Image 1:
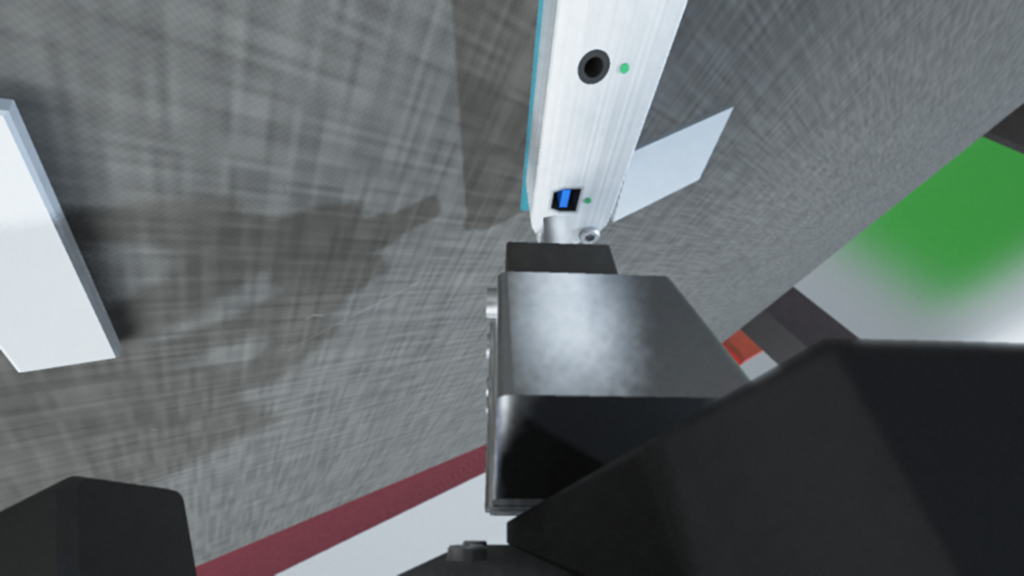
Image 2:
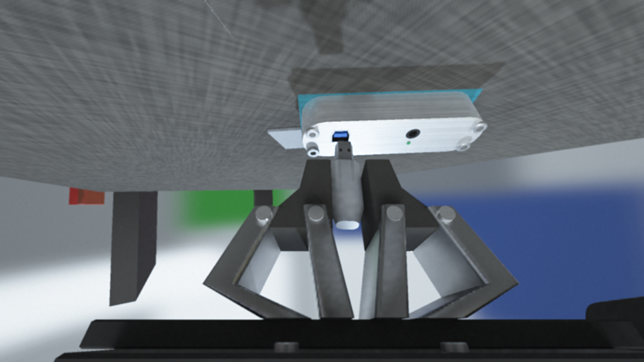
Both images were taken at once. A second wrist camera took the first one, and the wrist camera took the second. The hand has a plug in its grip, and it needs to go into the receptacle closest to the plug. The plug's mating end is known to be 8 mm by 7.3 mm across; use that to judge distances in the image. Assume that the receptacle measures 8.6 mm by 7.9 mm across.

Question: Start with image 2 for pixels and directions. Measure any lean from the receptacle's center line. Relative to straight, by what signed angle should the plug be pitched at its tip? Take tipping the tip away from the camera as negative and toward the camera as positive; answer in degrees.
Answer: +6°
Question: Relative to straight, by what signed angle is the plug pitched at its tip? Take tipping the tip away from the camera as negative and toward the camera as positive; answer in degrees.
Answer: -6°
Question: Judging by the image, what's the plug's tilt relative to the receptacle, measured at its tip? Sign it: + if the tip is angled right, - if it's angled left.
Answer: 3°
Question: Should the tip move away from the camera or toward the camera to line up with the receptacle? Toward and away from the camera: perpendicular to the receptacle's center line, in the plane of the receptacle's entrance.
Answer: away
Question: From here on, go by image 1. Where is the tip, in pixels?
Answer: (554, 224)
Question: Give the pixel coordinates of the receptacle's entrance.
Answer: (565, 200)
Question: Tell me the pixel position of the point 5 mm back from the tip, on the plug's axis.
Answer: (555, 238)
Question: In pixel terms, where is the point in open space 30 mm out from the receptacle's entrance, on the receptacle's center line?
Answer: (583, 280)
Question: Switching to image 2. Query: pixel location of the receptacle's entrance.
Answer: (340, 136)
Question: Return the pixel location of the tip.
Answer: (343, 146)
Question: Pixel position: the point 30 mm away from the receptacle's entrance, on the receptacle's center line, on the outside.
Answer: (347, 189)
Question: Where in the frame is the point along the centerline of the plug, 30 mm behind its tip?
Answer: (346, 203)
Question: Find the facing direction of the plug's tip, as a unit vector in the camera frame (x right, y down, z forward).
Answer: [0.03, -0.80, 0.60]
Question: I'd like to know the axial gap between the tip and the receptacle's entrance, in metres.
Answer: 0.0103 m
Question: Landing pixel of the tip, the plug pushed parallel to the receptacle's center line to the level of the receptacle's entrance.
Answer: (341, 130)
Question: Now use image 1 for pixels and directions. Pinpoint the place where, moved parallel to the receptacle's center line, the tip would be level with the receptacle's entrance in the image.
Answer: (550, 200)
